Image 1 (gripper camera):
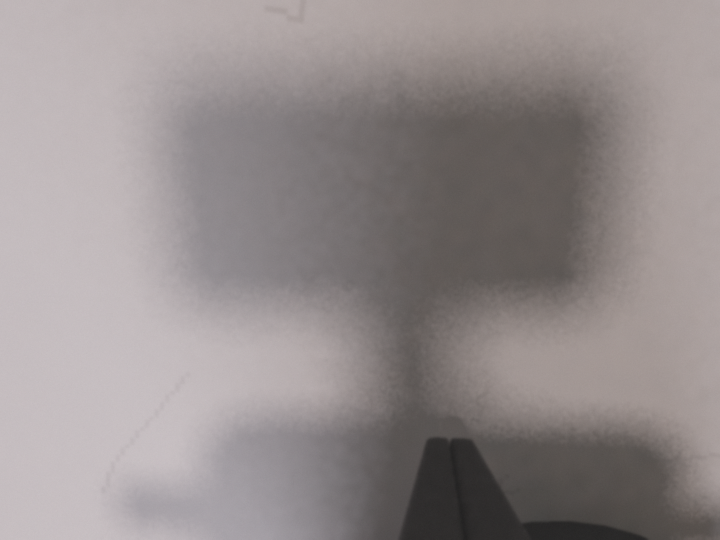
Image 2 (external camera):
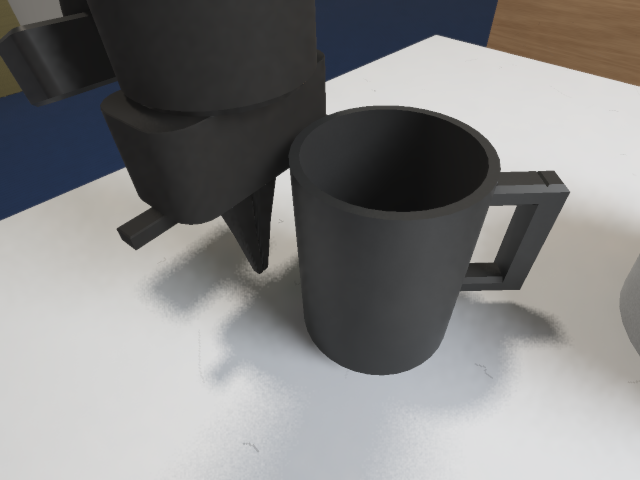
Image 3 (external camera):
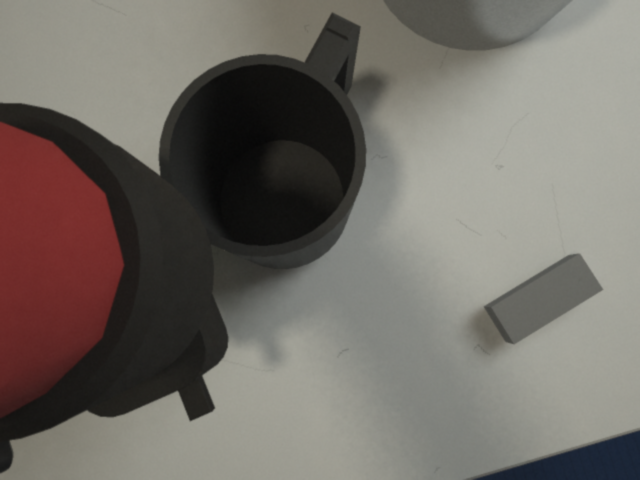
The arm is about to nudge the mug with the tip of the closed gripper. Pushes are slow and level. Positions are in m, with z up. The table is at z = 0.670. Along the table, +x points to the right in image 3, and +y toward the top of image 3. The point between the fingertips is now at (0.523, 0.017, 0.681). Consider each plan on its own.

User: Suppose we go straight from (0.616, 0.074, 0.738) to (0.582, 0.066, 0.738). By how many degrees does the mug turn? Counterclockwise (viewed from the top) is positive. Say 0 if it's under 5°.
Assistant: 0

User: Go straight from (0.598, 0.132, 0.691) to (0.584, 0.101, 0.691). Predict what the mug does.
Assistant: It slides along with almost no turn.

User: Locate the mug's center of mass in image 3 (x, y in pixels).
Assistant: (282, 172)
